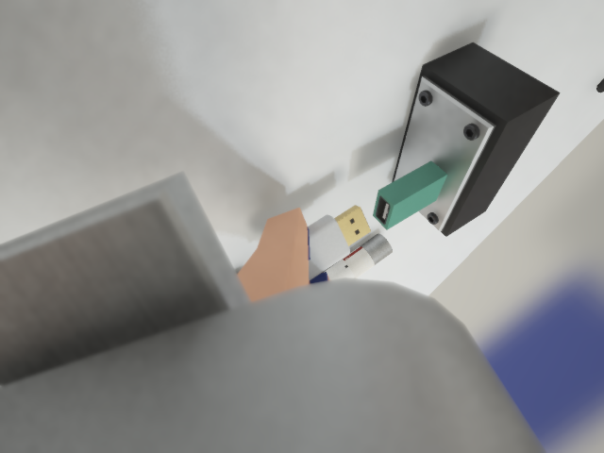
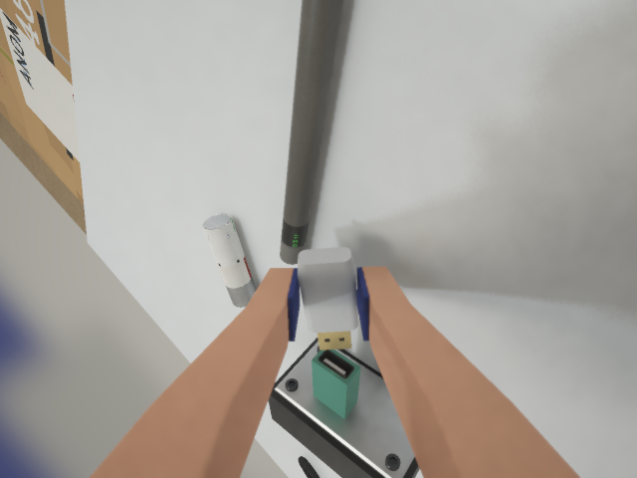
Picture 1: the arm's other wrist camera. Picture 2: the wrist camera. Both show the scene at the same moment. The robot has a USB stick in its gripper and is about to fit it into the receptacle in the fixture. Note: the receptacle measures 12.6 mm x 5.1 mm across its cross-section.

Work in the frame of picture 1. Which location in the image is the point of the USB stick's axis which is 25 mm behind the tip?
[312, 251]
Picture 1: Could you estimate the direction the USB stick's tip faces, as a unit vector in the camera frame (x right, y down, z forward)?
[0.83, -0.52, 0.20]
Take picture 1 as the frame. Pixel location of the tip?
[363, 218]
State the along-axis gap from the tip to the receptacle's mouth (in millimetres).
7.4 mm
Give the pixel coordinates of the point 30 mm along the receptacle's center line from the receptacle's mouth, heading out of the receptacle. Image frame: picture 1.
[321, 246]
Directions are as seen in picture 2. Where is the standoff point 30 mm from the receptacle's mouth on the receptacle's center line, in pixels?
[337, 314]
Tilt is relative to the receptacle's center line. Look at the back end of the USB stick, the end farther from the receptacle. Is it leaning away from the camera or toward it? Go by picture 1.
Away
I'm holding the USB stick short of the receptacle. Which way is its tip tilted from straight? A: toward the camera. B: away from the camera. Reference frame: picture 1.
A
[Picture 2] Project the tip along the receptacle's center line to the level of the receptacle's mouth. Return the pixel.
[335, 355]
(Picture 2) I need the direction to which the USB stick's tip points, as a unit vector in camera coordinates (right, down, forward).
[0.11, 0.79, 0.61]
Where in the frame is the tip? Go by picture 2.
[335, 344]
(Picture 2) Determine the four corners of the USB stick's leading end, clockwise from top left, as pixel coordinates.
[319, 340], [351, 338], [351, 348], [319, 350]
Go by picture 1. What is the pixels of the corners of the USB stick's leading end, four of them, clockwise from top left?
[355, 204], [360, 206], [371, 231], [365, 228]
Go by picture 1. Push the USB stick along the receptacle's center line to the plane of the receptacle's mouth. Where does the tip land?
[377, 209]
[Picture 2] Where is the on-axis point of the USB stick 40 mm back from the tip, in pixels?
[325, 264]
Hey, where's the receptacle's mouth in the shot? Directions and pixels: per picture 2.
[336, 363]
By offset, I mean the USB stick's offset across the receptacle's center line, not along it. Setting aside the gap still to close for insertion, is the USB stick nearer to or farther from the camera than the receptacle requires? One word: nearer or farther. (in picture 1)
farther
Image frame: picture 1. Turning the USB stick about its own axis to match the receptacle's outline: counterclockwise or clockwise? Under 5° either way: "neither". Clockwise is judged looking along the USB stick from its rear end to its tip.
Clockwise
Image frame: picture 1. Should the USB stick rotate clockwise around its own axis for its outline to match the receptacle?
Yes
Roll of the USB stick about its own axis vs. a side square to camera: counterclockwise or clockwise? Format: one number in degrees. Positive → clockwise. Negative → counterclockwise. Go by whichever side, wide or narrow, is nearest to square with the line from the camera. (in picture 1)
26
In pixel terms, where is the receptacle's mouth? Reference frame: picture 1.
[382, 210]
